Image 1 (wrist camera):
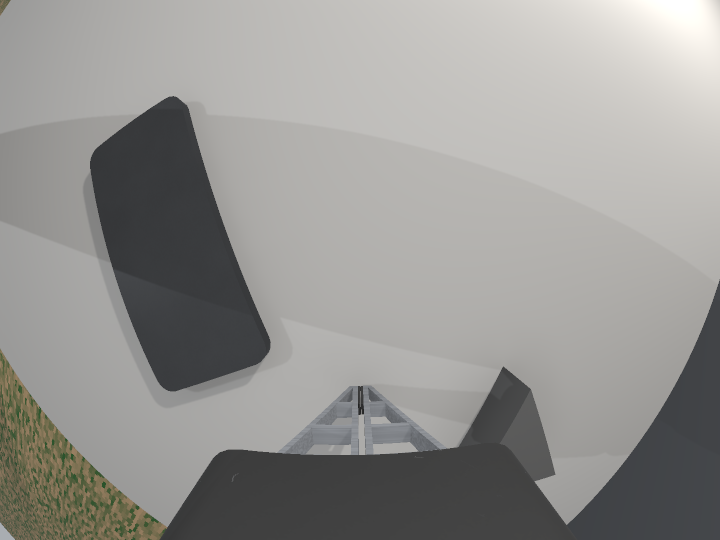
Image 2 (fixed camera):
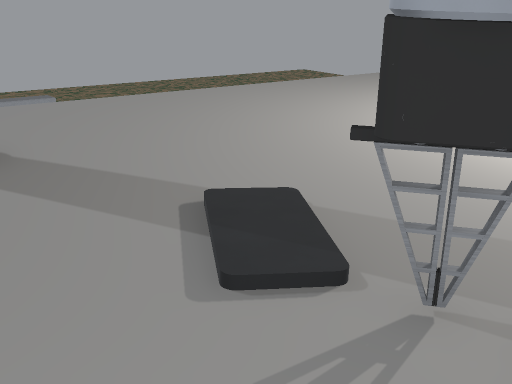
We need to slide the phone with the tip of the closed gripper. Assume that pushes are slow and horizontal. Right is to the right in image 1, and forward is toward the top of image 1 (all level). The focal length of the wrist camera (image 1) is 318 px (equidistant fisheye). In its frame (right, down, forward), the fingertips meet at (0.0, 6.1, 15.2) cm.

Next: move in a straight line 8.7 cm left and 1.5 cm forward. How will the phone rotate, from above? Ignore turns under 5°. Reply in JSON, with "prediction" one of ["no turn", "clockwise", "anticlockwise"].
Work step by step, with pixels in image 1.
The push goes from (360, 391) to (197, 356).
In image 1, it goes mostly left.
The center of mass is at (161, 242).
The push's line passes below the center of mass.
Pushing left, below the center of mass, turns it clockwise.
Answer: {"prediction": "clockwise"}

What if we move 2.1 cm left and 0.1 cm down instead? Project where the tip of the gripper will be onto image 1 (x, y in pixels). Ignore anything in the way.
(320, 389)
